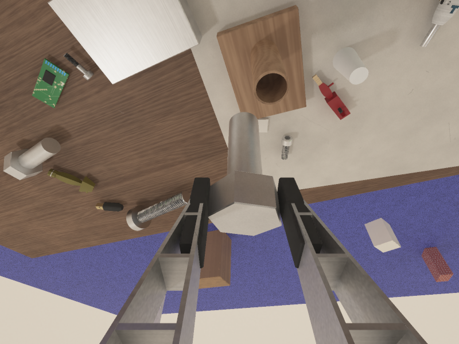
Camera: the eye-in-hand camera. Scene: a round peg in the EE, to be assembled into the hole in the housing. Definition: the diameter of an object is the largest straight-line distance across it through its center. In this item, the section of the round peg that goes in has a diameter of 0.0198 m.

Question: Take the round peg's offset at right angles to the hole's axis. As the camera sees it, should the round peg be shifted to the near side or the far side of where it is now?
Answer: the near side
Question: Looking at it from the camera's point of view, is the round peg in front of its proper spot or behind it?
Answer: behind
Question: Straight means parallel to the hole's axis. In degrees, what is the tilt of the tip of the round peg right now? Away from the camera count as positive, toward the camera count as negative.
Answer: -6°
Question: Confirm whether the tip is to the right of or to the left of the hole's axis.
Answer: Left
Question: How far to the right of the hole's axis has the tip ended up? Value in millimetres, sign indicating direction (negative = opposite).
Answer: -21
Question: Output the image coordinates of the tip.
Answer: (243,124)
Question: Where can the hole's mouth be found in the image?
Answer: (271,88)
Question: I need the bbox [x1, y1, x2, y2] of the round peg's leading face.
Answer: [229, 112, 258, 134]
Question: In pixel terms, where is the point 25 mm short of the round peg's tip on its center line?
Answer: (244,151)
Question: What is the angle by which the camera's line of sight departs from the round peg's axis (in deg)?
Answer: 40
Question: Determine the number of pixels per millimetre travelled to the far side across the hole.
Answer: 1.4
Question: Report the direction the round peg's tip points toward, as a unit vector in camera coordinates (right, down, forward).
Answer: [0.03, -0.79, 0.61]
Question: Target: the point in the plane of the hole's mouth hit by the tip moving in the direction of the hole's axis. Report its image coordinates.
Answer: (243,113)
